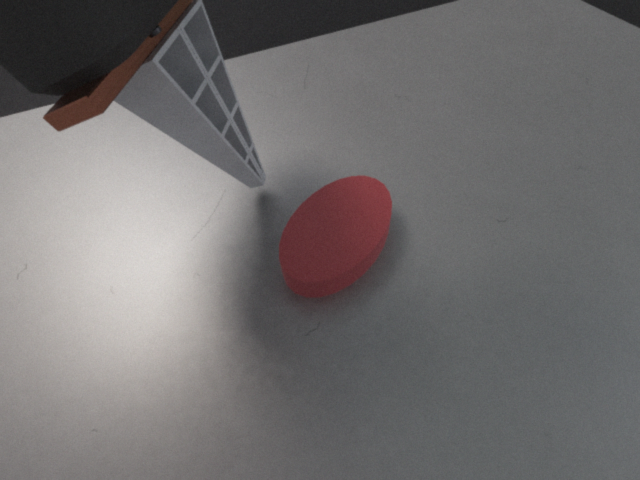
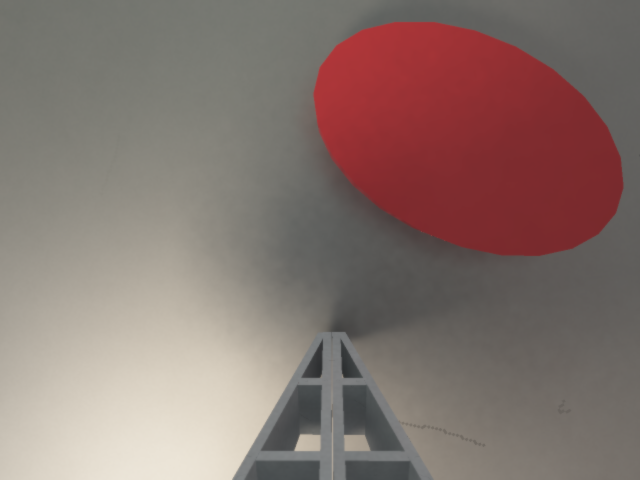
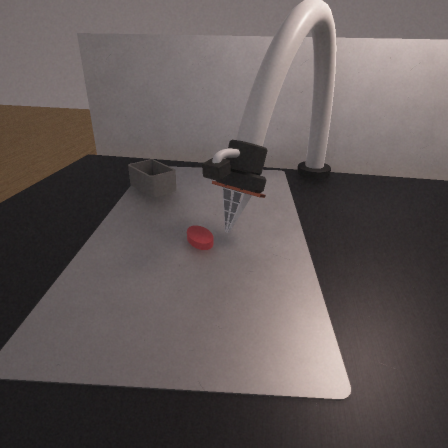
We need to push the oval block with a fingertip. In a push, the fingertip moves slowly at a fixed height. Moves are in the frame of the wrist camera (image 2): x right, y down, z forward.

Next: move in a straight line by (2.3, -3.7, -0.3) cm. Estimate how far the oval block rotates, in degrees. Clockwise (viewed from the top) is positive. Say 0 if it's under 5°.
0
